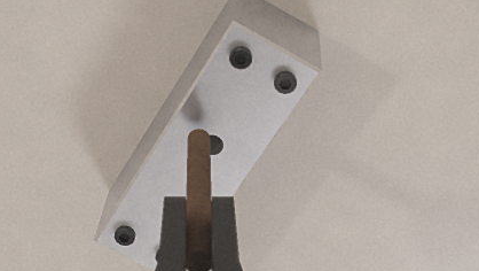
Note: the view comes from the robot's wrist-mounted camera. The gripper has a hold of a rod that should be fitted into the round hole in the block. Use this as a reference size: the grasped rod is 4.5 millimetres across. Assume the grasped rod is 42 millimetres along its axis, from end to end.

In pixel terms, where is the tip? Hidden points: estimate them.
(198, 138)

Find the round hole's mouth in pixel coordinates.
(211, 145)

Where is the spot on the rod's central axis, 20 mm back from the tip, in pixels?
(198, 191)

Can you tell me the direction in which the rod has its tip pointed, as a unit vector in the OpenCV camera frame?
[0.00, -0.40, 0.91]

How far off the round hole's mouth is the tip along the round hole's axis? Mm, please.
3.6 mm

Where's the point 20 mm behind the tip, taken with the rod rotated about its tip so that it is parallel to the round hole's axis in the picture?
(189, 193)

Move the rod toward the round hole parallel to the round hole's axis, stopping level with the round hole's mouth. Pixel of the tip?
(200, 130)

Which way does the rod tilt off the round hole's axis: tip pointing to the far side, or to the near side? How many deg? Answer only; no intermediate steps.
1° to the far side

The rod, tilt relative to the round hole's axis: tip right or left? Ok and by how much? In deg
4° left

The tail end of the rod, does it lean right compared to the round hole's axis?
Yes

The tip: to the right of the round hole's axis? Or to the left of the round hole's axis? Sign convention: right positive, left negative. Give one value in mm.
-2.8

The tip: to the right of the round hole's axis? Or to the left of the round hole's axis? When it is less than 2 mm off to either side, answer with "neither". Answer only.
Left

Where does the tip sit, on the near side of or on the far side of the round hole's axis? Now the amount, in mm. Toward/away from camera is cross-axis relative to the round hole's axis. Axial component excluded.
3.0 mm to the near side

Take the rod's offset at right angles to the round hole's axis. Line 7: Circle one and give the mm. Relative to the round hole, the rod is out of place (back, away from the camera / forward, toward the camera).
Forward, toward the camera, 3.0 mm
